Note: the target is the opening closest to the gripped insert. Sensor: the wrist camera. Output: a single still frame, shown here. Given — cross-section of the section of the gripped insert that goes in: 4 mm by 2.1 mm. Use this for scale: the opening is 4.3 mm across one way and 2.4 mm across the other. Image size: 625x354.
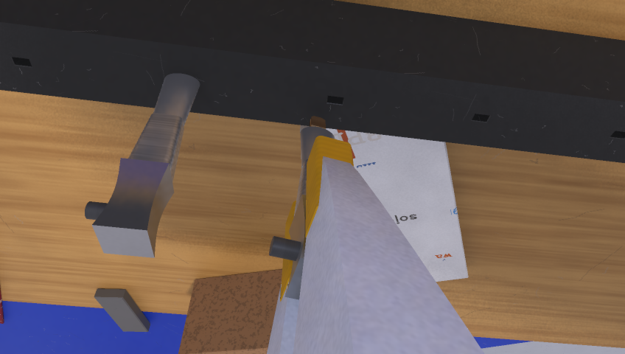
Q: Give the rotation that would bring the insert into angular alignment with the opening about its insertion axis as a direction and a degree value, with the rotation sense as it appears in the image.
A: anticlockwise 9 deg
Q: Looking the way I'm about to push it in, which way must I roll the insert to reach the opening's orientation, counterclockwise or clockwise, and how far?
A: Counterclockwise, 9°.
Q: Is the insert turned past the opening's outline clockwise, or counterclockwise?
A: clockwise
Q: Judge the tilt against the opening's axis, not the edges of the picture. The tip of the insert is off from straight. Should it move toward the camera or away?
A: toward
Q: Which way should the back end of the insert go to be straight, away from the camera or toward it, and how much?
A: Away from the camera, 14 degrees.
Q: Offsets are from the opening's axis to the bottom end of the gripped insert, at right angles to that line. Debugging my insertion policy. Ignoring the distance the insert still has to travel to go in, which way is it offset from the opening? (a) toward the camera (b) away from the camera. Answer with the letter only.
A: b
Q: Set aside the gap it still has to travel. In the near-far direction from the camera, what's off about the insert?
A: It's too far from the camera.
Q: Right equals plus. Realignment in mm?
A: 5 mm
